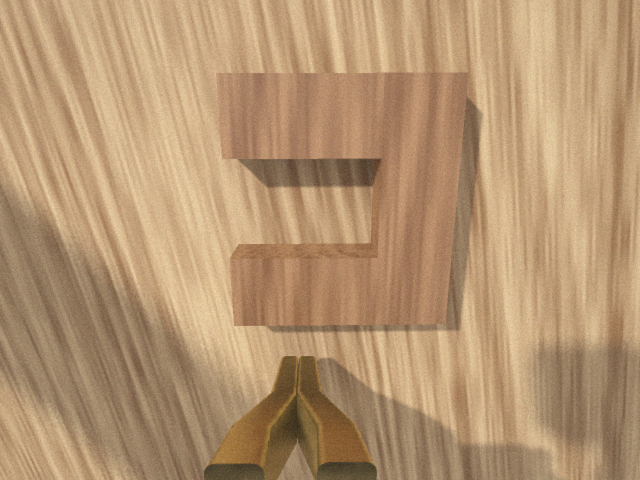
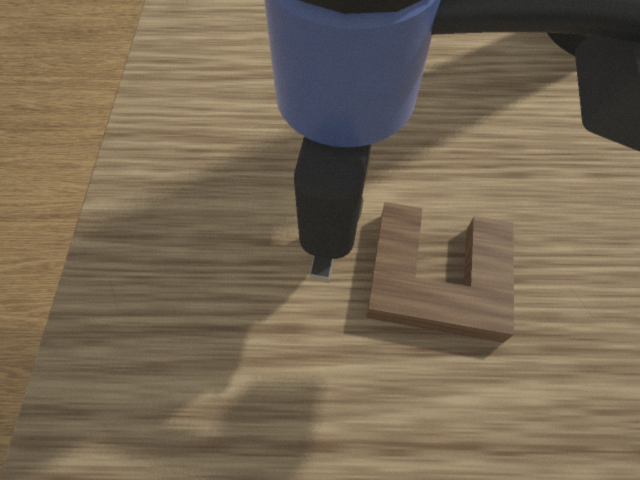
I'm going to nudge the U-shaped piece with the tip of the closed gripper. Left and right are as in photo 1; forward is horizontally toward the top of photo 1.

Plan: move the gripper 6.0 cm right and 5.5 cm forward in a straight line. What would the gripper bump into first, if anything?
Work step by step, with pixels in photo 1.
Path of the gripper's tip: [299, 381] to [484, 231]
Height above the table: 1.0 cm to 1.0 cm
After 2.2 cm, a finger hits the U-shaped piece at [341, 324].
Answer: The U-shaped piece
